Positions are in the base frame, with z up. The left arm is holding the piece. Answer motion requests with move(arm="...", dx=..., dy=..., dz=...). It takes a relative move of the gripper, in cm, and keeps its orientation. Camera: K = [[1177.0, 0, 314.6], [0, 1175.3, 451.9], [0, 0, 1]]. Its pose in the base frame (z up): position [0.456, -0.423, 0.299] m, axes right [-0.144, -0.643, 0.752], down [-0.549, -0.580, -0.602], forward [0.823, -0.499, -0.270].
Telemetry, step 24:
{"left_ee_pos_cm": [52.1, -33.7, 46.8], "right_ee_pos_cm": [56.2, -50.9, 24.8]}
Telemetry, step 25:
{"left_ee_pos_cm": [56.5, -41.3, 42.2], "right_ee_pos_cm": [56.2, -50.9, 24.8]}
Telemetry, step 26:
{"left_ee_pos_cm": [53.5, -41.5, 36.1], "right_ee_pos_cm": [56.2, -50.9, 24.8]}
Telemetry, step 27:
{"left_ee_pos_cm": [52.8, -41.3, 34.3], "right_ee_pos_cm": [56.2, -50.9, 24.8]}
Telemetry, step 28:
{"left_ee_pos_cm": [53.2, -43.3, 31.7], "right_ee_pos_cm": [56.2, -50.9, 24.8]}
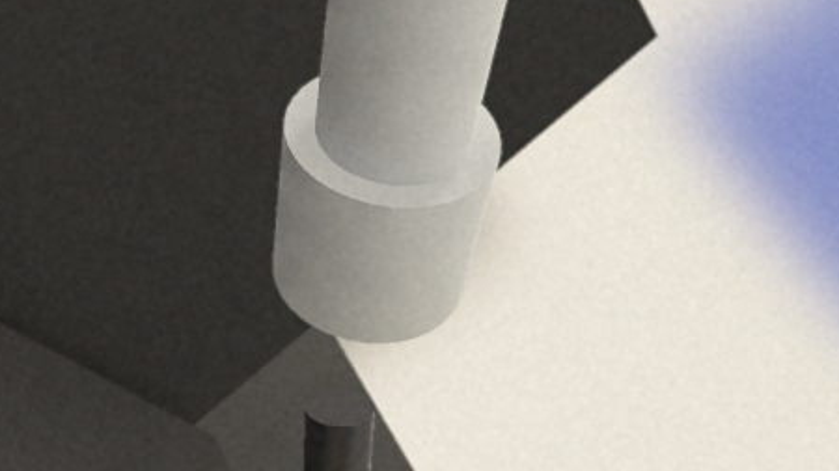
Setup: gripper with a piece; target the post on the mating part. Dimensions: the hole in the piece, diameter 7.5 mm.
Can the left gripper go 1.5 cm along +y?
move(arm="left", dx=0.0, dy=1.5, dz=0.0)
